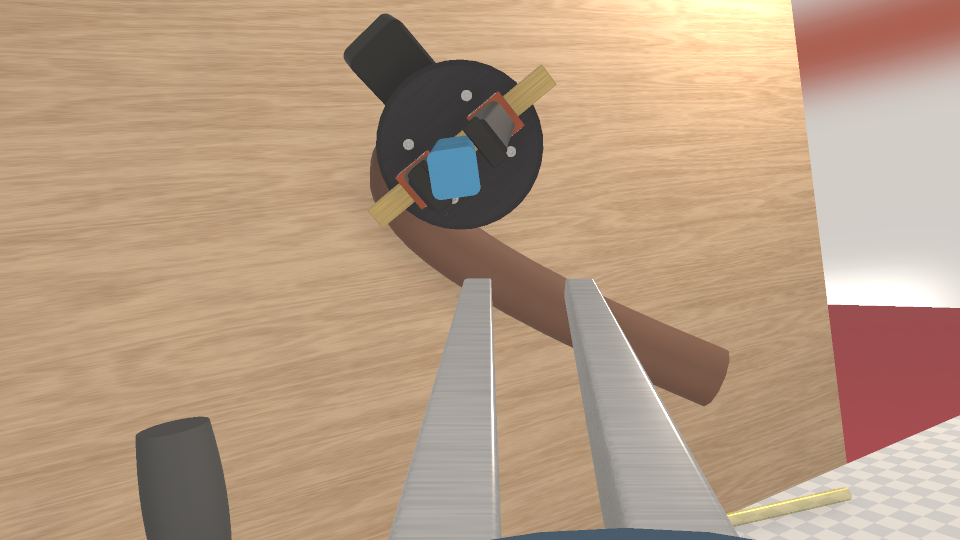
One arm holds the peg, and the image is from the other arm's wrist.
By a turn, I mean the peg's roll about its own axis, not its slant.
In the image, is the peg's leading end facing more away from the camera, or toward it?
toward

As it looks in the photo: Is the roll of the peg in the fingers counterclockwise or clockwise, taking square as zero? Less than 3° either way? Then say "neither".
clockwise

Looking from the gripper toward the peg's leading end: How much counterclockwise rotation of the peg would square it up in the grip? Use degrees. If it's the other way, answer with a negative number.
-31

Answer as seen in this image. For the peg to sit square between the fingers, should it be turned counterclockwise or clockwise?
counterclockwise

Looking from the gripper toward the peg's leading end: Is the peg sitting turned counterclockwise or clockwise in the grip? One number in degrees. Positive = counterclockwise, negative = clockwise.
31
